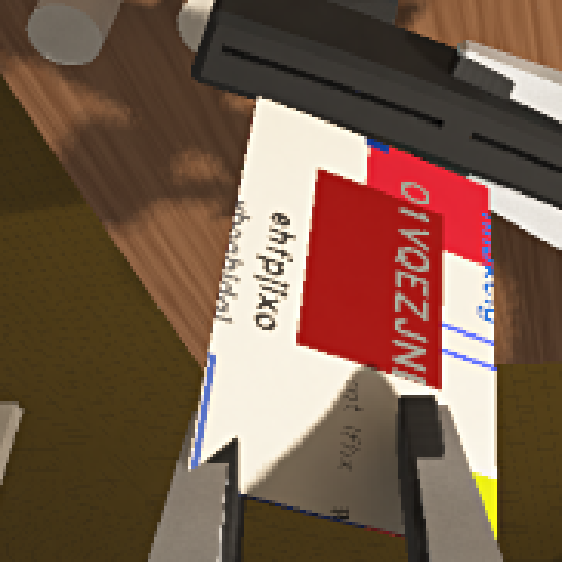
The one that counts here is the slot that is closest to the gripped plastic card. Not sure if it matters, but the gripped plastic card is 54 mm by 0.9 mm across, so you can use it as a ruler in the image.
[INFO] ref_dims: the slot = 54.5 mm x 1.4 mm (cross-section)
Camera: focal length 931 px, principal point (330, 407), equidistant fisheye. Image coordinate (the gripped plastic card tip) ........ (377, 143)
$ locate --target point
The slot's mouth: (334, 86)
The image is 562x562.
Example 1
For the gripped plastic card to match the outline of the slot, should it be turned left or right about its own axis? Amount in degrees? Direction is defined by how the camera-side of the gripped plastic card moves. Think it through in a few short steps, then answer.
Across its tip, its midline runs from (263, 99) to (482, 186)
Matched to the slot, that would run from (260, 105) to (486, 180)
So it's rolled about 4° right
Answer: left, 4 degrees

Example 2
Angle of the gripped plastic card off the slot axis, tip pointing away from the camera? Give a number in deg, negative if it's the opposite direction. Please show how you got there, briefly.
If it were straight, the gripped plastic card would be seen about 24° from end-on
It's seen about 43° from end-on
Its tail end leans 43 - 24 = 19° away from the camera, so its tip points towards the camera
Answer: -19

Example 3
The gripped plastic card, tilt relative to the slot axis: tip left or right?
right

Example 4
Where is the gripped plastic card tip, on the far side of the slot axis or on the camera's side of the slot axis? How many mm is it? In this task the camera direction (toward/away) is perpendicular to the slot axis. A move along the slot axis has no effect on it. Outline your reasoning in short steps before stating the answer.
Tip at (377, 143), slot at (334, 86)
Gap along the axis ≈ 26.5 mm
Pushed straight in, it lands at (369, 98)
Its miss has a component of 16.8 px away from the camera
Scale that way ≈ 3.95 px/mm
Offset = 16.8 / 3.95 = 4.3 mm
Answer: far side, 4.3 mm

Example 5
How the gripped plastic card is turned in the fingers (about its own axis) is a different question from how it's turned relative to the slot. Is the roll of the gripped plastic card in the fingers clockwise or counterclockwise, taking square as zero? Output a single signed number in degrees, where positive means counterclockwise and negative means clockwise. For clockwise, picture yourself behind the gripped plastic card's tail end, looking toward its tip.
-25
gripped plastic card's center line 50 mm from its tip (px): (364, 336)
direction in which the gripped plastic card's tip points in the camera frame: [0.08, -0.85, 0.51]
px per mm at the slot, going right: 4.3
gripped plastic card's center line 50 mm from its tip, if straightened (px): (398, 264)
